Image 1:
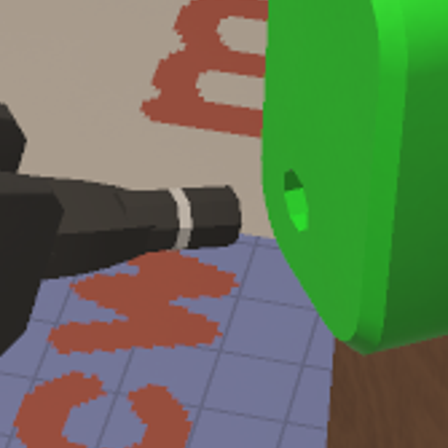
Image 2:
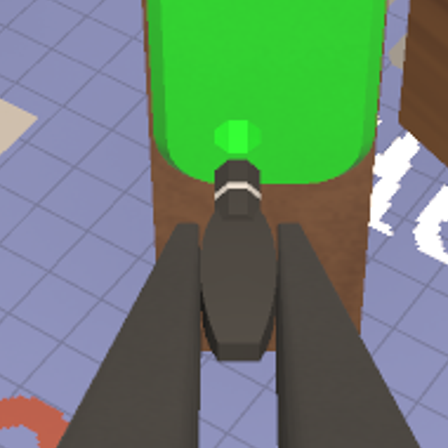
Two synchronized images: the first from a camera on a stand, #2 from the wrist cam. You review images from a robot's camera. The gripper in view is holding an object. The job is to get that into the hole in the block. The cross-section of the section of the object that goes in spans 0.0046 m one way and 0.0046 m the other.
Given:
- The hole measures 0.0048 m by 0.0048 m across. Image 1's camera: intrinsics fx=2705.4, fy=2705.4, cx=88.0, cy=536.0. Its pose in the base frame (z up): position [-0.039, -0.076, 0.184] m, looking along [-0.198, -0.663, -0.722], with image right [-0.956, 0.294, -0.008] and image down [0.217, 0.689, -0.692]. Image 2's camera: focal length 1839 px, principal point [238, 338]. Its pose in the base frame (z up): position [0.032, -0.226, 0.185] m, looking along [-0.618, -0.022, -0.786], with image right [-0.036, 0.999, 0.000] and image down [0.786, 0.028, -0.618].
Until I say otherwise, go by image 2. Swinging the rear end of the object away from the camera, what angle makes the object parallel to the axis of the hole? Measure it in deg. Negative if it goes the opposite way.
12

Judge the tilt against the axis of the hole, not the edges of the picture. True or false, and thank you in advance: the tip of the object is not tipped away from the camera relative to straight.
False

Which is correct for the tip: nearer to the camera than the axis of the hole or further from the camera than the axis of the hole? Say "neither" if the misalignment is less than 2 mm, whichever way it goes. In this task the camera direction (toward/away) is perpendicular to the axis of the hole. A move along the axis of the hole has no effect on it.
neither

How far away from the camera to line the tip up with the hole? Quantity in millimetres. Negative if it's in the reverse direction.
0

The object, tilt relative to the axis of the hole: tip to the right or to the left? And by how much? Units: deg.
0°

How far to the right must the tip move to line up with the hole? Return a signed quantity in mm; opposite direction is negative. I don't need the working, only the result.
0
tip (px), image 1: [229, 216]
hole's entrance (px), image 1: [295, 200]
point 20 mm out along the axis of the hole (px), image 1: [55, 255]
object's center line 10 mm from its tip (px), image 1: [111, 223]
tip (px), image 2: [237, 176]
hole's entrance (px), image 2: [237, 136]
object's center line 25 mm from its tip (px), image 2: [238, 334]
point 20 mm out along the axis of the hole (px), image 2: [237, 285]
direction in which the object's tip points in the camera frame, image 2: [0.00, -0.64, 0.76]
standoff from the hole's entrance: 6 mm
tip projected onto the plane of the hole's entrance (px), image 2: [237, 137]
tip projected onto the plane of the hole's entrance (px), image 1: [295, 201]

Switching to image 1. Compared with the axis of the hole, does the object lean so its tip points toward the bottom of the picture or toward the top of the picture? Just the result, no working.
down

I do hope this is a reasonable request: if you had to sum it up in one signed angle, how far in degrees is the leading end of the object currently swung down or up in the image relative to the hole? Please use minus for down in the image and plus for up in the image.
-9°
